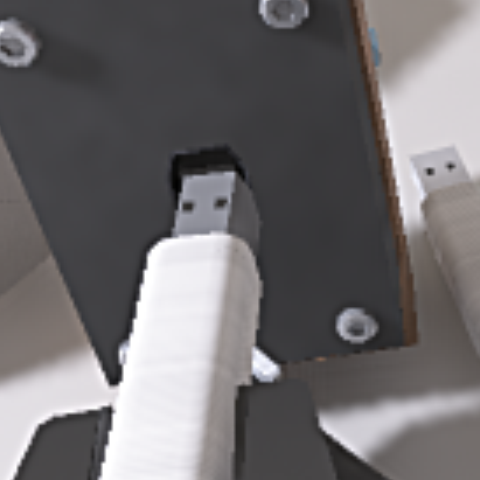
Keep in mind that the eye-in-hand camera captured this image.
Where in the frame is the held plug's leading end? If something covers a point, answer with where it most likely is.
(218, 199)
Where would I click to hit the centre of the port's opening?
(207, 179)
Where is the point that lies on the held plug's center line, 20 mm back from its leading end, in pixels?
(197, 322)
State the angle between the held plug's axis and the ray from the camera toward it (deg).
38°
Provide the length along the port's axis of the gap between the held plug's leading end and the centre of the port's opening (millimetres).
7.4 mm
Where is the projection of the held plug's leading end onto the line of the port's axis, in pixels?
(203, 217)
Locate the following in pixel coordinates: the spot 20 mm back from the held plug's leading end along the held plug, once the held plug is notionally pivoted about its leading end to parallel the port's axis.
(206, 321)
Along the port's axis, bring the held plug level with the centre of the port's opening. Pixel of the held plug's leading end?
(221, 160)
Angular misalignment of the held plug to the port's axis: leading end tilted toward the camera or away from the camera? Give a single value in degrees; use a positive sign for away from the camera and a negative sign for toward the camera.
-1
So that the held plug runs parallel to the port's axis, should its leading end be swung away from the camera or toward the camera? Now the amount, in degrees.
Away, 1°
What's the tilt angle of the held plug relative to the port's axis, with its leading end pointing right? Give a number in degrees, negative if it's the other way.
2
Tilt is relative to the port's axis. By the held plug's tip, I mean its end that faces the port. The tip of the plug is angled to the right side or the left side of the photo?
It is angled to the right side.
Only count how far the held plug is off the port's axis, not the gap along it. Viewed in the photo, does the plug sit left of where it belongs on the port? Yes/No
No
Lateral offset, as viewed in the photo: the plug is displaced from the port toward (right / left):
Right
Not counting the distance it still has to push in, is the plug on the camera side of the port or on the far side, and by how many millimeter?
On the camera side, 2.8 mm.
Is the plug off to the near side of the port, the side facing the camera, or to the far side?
near
